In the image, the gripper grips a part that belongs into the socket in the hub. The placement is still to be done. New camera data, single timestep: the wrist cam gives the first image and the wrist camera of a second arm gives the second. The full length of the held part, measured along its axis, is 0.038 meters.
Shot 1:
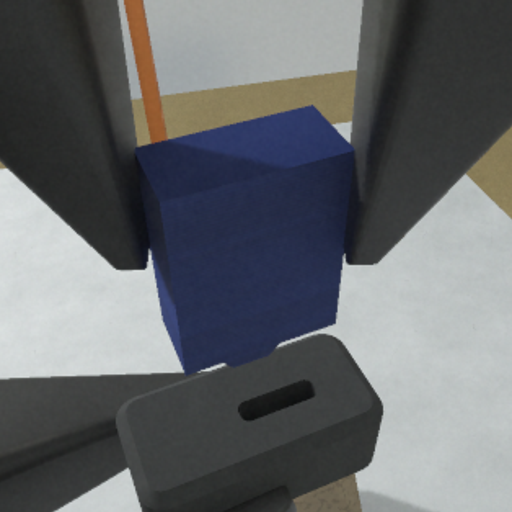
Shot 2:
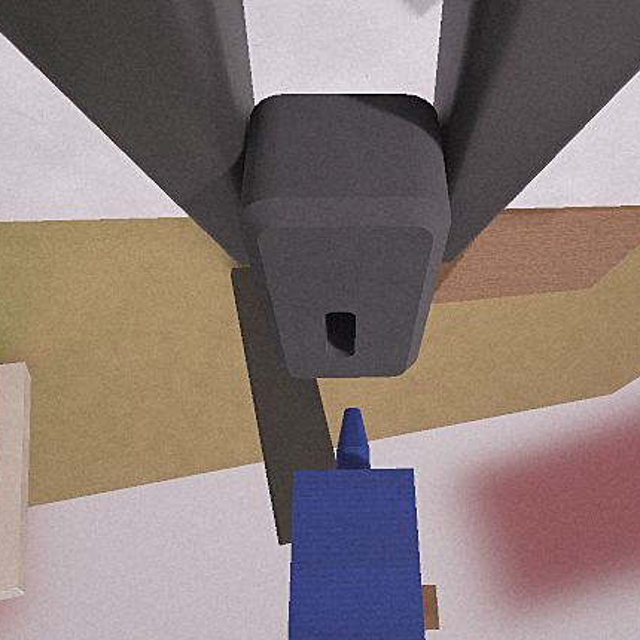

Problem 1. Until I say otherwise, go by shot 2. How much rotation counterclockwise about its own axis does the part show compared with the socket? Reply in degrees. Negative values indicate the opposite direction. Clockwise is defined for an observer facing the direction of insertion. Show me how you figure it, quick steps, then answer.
Across its leading end, its midline runs from (344, 417) to (359, 417)
Matched to the socket, that would run from (344, 417) to (359, 417)
So it's rolled about 0°
Answer: 0

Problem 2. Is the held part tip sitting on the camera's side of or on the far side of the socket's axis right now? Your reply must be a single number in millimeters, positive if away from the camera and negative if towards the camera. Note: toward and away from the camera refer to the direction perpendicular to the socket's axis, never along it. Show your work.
Shot 2: leading end at (352, 417), socket at (340, 336)
Shot 1: leading end at (249, 357), socket at (277, 400)
Let g be the gap along the axis, d the offset away from shot 2's camera, and s the offset to the right in shot 2
s ≈ 1.4 mm
In shot 2 it looks 9.1 mm out along the axis: 0.9 g + 0.43 d = 9.1
In shot 1 it looks -4.4 mm across the axis (right is positive): 0.9 d - 0.43 s = -4.4
Solving: g = 12.1 mm, d = -4.2 mm
Answer: -4.2

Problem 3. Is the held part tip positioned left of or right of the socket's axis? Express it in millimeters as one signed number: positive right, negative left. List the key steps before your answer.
Leading end at (352, 417), socket at (340, 336)
Gap along the axis ≈ 12.1 mm
Pushed straight in, it lands at (350, 321)
Its miss has a component of 10.8 px right
Scale that way ≈ 7.91 px/mm
Offset = 10.8 / 7.91 = 1.4 mm
Answer: 1.4

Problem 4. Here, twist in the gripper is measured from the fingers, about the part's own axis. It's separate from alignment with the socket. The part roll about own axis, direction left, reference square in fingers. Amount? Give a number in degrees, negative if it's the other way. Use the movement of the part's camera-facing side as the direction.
21
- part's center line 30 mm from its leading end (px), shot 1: (244, 203)
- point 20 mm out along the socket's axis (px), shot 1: (279, 321)
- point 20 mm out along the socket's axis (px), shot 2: (340, 499)
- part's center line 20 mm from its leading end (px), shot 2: (355, 626)
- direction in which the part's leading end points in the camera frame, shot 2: [-0.03, -0.85, 0.53]
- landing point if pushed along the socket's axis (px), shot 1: (251, 402)
